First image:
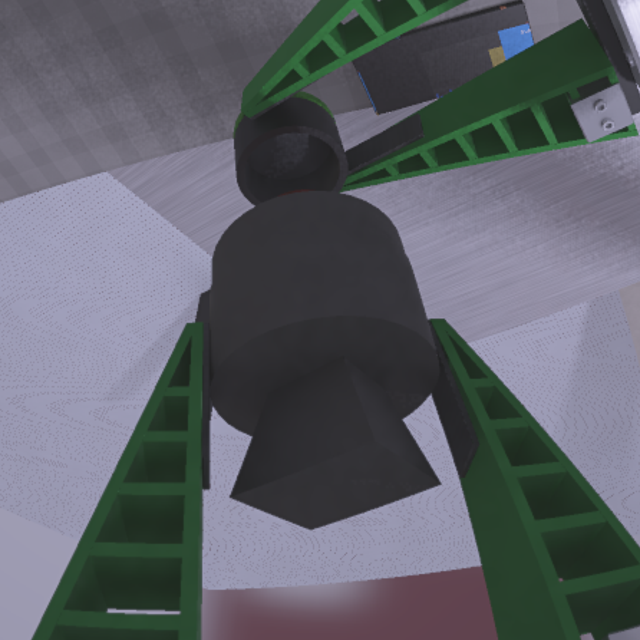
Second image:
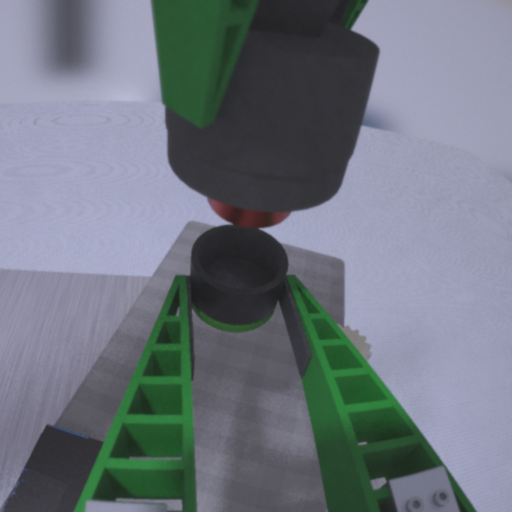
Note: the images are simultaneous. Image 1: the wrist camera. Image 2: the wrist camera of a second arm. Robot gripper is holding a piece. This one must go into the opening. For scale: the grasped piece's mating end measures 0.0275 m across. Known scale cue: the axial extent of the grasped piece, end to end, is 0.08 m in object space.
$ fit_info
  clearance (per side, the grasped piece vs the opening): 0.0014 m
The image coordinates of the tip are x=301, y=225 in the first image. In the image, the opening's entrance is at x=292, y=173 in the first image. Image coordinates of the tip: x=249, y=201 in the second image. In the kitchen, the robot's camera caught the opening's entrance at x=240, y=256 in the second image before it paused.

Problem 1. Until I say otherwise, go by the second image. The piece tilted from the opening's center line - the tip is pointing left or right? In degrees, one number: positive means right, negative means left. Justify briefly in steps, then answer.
Tip at x=249, y=201
50 mm back along its center line: x=271, y=44
If it were straight, that would be at x=271, y=44
The difference has a component of 0.0 px left
At about 4.04 px/mm, that's 0.0 / 4.04 = 0.0 mm
Its back end leans asin(0.0 / 50) = 0° that way
Final answer: 0
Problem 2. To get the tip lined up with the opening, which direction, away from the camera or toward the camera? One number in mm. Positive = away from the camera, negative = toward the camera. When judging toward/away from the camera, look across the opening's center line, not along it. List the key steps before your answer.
The second image: tip at x=249, y=201, opening at x=240, y=256
The first image: tip at x=301, y=225, opening at x=292, y=173
Let g be the gap along the axis, d the offset away from the second image's camera, and s the offset to the right in the second image
s ≈ 0.0 mm
In the second image it looks 17.6 mm out along the axis: 0.71 g + 0.7 d = 17.6
In the first image it looks 0.0 mm across the axis (right is positive): -0.96 d - 0.28 s = 0.0
Solving: g = 24.8 mm, d = 0.0 mm
Final answer: 0.0
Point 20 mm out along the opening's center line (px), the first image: x=299, y=214
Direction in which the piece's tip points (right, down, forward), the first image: [0.01, -0.77, 0.64]
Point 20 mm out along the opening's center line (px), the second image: x=247, y=212
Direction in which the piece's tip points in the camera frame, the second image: [0.00, 0.69, 0.73]
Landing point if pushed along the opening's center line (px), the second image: x=240, y=256
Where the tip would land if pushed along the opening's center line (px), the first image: x=292, y=173
